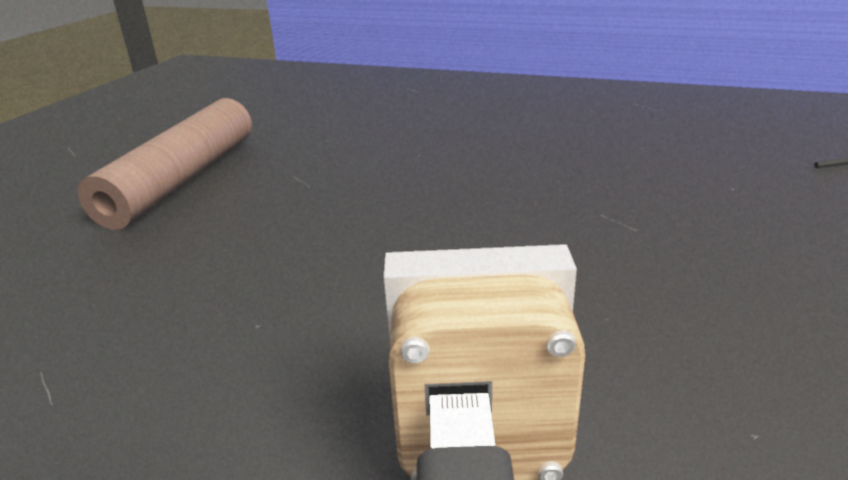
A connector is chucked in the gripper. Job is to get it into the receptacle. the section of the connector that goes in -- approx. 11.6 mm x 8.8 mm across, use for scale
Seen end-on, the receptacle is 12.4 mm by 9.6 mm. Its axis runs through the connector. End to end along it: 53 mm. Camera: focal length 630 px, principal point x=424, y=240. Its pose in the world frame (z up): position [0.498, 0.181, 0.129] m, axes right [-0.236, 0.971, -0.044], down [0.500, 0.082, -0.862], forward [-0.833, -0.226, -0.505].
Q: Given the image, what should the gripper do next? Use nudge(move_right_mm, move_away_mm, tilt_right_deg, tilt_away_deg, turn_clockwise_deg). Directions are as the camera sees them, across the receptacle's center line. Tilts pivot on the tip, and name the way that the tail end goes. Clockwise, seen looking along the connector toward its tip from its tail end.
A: nudge(0.0, 0.2, 0, 0, 0)

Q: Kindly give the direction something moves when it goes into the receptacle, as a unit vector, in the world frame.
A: [-0.97, -0.25, 0.00]

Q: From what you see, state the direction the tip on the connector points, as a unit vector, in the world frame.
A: [-0.97, -0.24, 0.01]

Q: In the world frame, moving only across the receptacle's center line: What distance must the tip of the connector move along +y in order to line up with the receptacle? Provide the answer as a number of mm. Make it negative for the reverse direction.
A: 0

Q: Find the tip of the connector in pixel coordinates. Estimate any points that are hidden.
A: x=459, y=405

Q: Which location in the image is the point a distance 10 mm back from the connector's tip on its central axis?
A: x=462, y=444

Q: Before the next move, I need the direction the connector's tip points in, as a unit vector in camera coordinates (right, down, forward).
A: [-0.01, -0.51, 0.86]

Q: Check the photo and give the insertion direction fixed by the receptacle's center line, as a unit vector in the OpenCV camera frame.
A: [-0.01, -0.50, 0.86]

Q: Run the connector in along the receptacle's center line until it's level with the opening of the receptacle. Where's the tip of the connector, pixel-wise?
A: x=458, y=397

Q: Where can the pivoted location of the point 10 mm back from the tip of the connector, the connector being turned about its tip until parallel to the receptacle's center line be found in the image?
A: x=462, y=443

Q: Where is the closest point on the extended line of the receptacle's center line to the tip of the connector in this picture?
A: x=459, y=406
